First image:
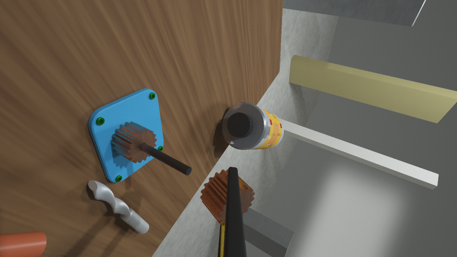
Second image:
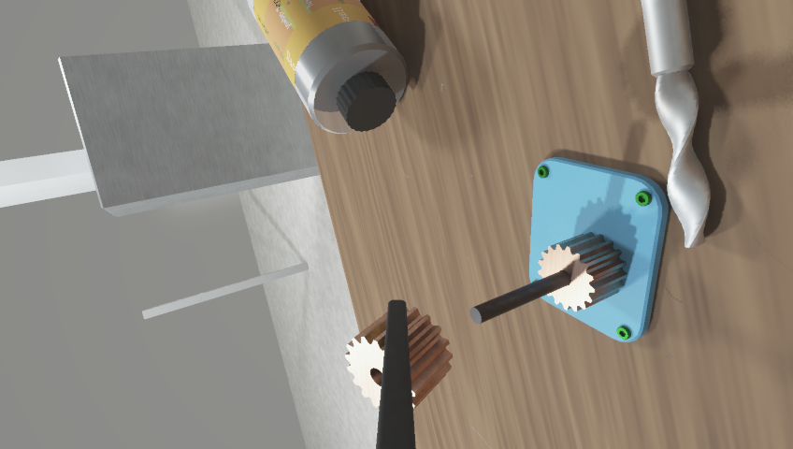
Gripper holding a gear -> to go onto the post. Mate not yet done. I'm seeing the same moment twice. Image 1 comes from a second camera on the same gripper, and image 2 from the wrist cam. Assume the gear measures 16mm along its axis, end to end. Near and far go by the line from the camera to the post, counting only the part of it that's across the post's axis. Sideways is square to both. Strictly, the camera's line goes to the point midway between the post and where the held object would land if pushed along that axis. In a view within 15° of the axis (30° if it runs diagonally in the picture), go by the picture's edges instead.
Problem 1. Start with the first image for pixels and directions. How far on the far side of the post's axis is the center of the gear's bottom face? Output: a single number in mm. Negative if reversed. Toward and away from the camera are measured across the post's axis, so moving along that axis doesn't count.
0
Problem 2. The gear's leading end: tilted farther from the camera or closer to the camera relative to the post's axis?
farther
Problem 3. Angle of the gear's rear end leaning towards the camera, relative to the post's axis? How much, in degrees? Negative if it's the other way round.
13.9
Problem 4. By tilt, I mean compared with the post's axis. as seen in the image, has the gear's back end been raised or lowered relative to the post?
it's been lowered.
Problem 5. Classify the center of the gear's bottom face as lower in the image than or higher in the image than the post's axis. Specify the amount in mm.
0 mm
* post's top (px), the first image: x=188, y=171
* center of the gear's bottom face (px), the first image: x=218, y=186
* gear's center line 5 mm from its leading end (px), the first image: x=224, y=192
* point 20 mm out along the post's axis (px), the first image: x=217, y=187
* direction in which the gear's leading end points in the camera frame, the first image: [-0.60, -0.46, 0.65]
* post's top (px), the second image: x=475, y=315
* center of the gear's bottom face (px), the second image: x=417, y=342
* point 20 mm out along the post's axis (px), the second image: x=418, y=340
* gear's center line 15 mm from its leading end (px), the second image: x=381, y=374
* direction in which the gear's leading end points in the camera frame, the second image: [0.62, -0.36, 0.69]
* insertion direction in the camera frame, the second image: [0.86, -0.24, 0.45]
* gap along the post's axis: 20 mm
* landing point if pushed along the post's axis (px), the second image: x=475, y=317
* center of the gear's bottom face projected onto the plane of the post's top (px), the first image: x=188, y=170
